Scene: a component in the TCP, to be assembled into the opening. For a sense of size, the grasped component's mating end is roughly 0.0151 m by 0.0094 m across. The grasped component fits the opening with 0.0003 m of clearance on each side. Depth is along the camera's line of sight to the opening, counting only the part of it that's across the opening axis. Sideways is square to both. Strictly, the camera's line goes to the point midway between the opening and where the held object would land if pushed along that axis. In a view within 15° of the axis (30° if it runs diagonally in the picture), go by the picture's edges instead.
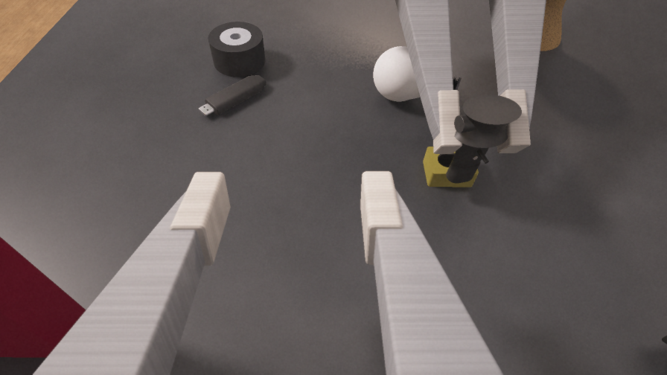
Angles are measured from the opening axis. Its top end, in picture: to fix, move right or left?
left

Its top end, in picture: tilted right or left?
right

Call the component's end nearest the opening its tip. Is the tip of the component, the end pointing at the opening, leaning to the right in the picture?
No

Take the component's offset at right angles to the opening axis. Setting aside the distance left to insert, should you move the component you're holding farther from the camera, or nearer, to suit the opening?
Farther

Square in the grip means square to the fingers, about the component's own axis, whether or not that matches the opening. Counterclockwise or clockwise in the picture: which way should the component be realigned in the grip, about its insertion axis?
clockwise

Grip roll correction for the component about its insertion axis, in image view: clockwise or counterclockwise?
clockwise

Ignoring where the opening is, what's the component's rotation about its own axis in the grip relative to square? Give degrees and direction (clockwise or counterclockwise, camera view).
16° counterclockwise

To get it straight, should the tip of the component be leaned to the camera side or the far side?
Lean it 3° to the far side.

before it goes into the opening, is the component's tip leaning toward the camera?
yes

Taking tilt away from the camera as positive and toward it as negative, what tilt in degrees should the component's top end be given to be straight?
-3°

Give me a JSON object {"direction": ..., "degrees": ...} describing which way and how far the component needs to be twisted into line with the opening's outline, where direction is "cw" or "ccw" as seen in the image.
{"direction": "cw", "degrees": 16}

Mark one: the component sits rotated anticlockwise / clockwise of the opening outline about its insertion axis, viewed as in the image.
anticlockwise

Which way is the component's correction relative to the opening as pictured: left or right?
Left
